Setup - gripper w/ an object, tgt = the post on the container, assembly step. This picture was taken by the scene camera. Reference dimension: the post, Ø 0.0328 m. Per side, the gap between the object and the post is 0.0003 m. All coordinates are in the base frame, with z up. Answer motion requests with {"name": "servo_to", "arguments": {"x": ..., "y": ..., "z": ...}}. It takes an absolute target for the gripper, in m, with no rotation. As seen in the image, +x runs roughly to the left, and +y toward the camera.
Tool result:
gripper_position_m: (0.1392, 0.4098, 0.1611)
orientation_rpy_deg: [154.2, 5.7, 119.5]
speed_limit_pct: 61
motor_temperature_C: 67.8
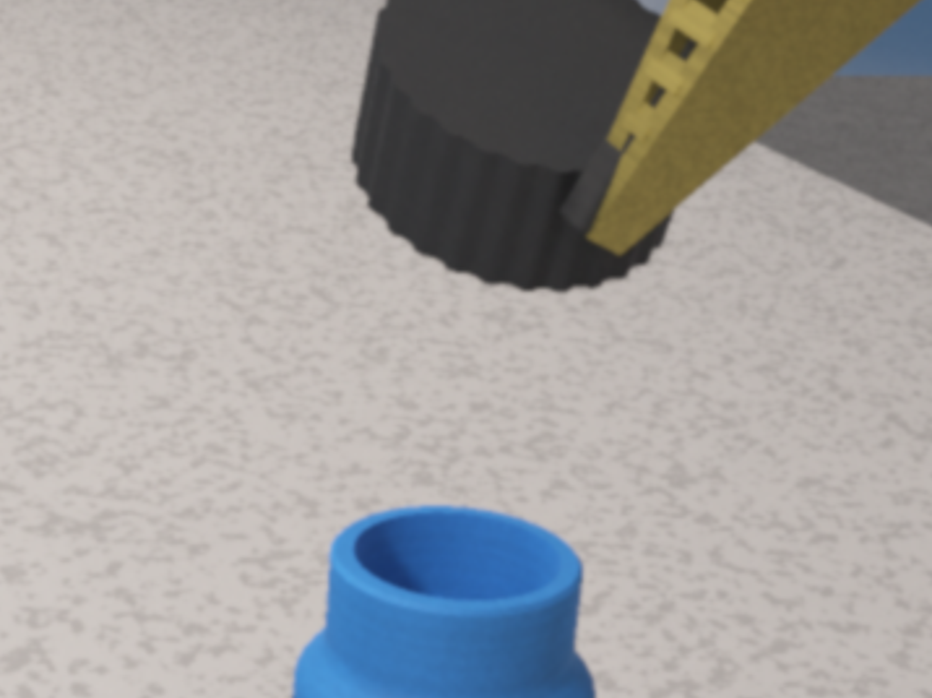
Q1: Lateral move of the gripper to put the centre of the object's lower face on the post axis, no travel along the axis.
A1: {"name": "servo_to", "arguments": {"x": 0.1421, "y": 0.4043, "z": 0.1611}}
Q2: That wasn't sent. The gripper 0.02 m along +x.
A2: {"name": "servo_to", "arguments": {"x": 0.1592, "y": 0.4098, "z": 0.1611}}
